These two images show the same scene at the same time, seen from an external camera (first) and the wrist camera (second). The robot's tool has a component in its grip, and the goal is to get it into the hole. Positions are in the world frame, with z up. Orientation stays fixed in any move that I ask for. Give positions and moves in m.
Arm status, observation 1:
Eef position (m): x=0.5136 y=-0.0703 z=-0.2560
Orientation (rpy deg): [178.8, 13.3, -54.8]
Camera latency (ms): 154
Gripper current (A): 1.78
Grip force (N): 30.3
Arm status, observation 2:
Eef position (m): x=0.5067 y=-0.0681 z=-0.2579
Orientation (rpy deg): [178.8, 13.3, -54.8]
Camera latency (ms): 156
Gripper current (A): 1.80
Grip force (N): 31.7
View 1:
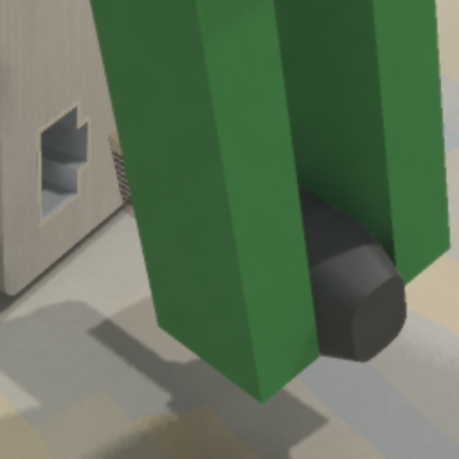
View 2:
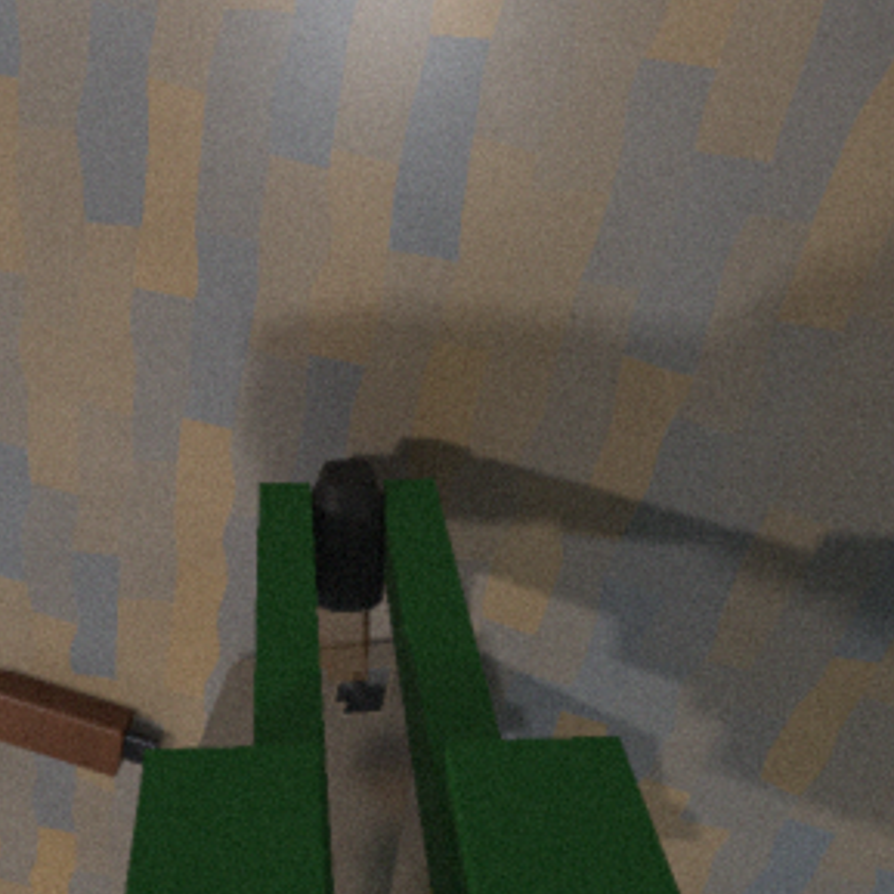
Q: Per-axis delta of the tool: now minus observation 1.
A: x=-0.0069 y=0.0022 z=-0.0019
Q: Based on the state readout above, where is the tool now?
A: x=0.5067 y=-0.0681 z=-0.2579
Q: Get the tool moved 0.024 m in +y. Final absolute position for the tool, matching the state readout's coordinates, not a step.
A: x=0.5067 y=-0.0441 z=-0.2579
